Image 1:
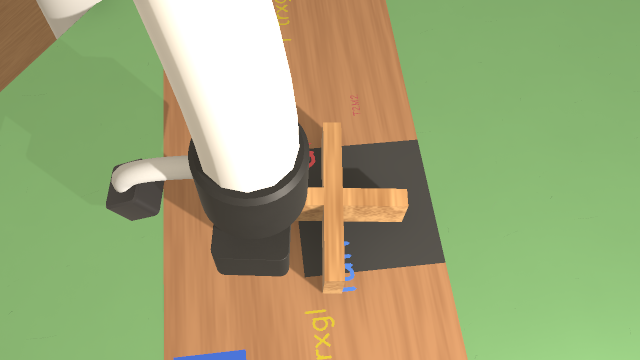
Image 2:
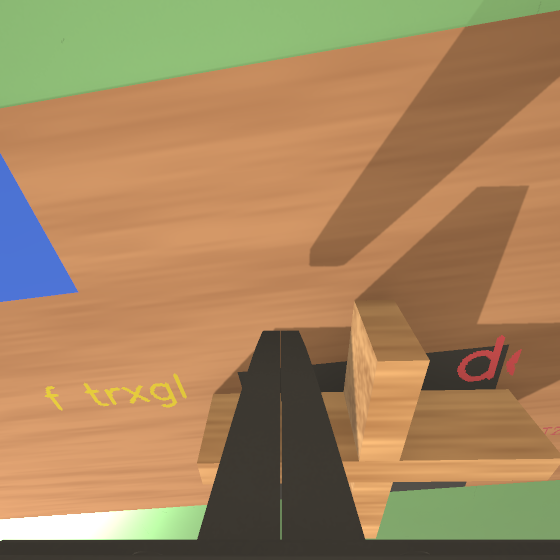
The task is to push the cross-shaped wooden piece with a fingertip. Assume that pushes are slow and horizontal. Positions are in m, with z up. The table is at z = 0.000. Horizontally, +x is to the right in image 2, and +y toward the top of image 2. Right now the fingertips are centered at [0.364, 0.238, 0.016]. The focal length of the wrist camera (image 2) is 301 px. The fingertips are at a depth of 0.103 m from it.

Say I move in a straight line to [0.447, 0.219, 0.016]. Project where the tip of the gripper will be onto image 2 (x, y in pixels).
[502, 376]

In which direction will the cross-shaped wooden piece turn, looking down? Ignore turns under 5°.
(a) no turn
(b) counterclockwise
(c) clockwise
c

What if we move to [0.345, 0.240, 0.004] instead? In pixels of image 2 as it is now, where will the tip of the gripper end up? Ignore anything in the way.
[228, 311]
